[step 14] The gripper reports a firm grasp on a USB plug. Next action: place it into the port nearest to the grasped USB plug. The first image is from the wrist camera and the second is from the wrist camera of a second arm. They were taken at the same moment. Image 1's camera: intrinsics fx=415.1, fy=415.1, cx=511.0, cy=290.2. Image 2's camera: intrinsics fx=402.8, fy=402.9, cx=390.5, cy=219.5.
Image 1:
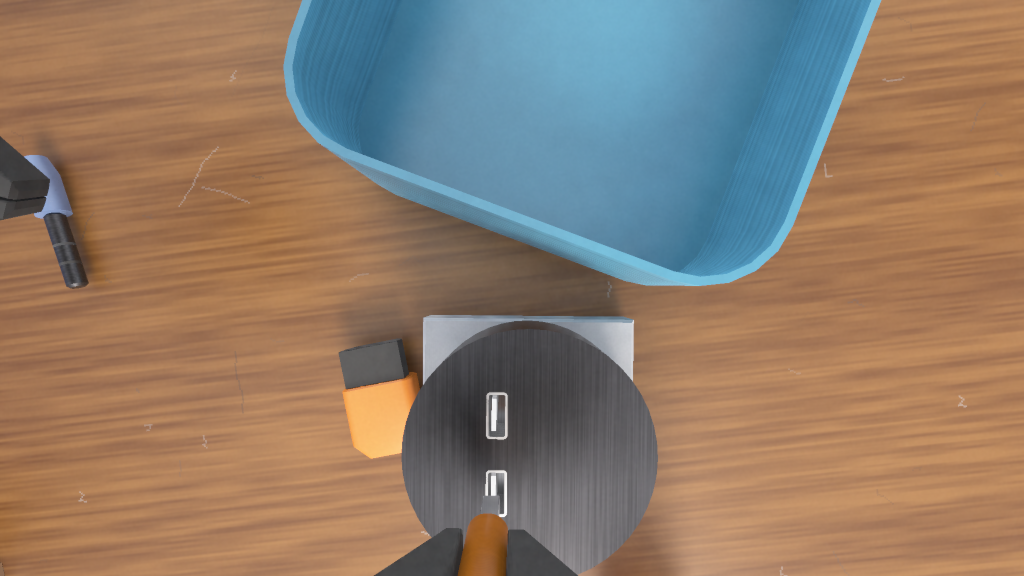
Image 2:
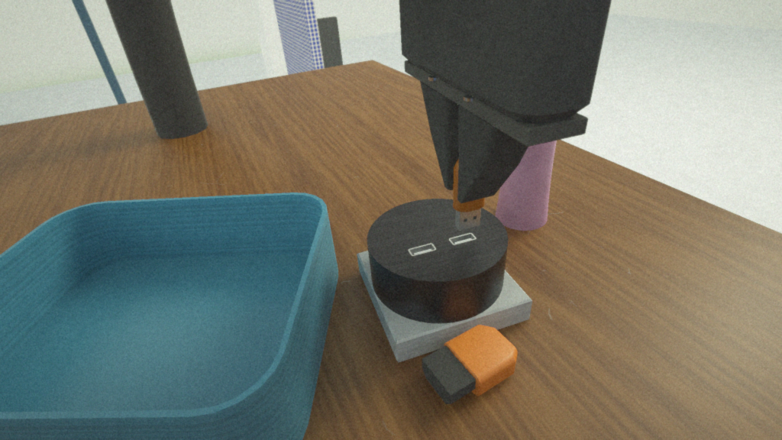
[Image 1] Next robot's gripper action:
Shift the USB plug 1 mm right and 2 mm towards the camera. Then push it straight in.

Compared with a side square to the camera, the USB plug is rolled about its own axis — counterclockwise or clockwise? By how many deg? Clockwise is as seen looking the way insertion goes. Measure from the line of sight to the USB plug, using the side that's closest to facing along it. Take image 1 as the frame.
6.4° counterclockwise
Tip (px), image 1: (491, 516)
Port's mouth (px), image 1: (496, 493)
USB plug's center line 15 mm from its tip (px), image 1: (486, 551)
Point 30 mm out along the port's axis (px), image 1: (488, 561)
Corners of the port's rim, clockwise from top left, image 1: (488, 472), (504, 472), (504, 514), (487, 514)
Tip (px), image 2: (467, 225)
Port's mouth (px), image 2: (462, 238)
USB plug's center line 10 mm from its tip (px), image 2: (468, 209)
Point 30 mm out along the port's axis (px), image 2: (464, 189)
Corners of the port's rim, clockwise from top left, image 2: (449, 239), (470, 233), (475, 238), (453, 244)
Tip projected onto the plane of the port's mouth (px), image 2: (467, 238)
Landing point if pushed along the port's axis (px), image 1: (493, 500)
